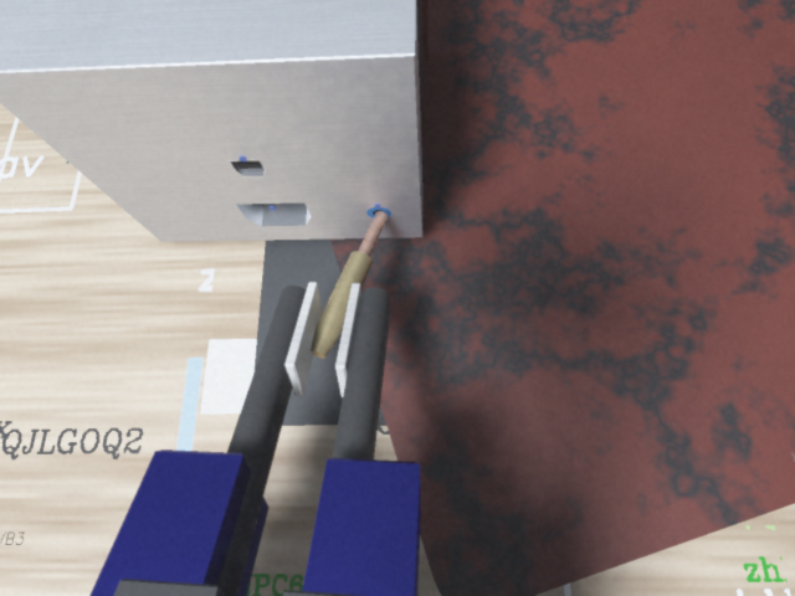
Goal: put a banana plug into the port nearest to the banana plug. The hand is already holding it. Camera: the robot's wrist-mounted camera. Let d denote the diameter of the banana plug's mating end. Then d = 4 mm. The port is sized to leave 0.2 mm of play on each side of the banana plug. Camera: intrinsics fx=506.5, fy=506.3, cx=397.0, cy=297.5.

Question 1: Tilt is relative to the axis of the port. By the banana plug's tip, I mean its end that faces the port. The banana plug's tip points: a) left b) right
b
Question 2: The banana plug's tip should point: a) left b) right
a
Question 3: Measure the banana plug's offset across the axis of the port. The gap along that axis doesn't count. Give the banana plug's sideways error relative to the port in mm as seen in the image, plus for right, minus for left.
+1.1 mm
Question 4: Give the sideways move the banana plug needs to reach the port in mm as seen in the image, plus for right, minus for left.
-1.1 mm
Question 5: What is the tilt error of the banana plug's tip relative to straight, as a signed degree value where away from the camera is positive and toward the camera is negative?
+7.2°
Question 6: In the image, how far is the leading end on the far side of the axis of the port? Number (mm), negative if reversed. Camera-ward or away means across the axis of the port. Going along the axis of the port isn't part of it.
-0.7
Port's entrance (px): (379, 213)
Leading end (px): (382, 213)
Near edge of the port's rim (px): (379, 209)
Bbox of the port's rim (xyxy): [372, 209, 385, 216]
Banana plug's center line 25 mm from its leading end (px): (353, 277)
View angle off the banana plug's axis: 56.4°
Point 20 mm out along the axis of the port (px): (377, 270)
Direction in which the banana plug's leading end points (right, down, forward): [0.34, -0.83, 0.43]
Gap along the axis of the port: 0.6 mm
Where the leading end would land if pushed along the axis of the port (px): (382, 212)
